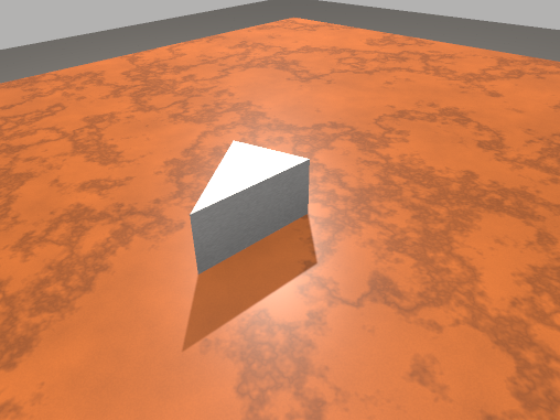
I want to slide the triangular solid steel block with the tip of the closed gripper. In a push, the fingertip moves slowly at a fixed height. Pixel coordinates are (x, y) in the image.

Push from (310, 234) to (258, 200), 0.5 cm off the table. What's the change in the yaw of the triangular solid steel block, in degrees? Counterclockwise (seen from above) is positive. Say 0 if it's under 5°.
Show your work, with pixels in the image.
In the image, it goes mostly left.
The center of mass is at (248, 196). Projected to the push's height, it's at (249, 216).
The push's line passes above the center of mass.
Pushing left, above the center of mass, turns it counterclockwise.
Answer: 50
